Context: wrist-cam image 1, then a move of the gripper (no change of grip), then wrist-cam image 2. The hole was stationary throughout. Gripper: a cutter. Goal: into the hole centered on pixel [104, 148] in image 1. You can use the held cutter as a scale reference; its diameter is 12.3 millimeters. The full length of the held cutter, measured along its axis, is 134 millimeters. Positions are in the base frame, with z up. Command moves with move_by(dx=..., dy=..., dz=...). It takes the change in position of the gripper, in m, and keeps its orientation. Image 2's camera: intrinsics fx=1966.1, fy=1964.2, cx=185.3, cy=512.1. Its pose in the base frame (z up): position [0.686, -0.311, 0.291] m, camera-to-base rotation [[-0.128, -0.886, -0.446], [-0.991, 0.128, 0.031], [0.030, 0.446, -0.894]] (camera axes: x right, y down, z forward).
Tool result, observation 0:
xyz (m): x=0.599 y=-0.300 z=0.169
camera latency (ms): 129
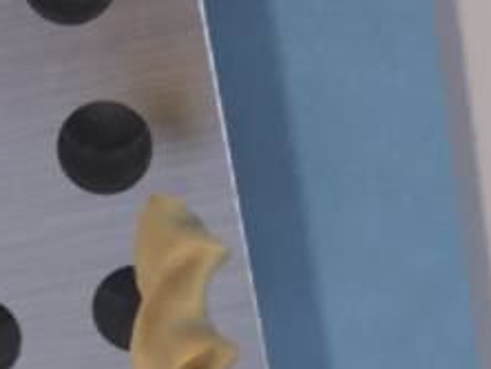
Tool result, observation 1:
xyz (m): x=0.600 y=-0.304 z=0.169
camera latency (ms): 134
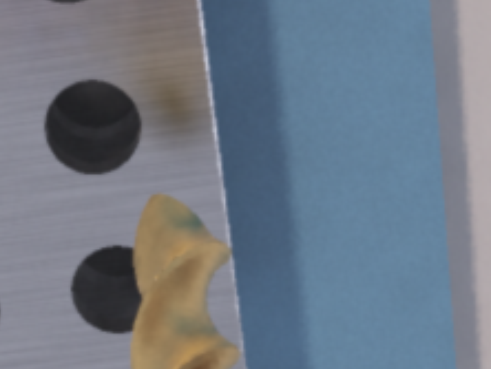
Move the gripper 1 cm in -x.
move_by(dx=-0.010, dy=0.000, dz=0.000)

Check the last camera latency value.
134 ms

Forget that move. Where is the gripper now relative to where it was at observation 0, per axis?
x=0.001 y=-0.004 z=0.000
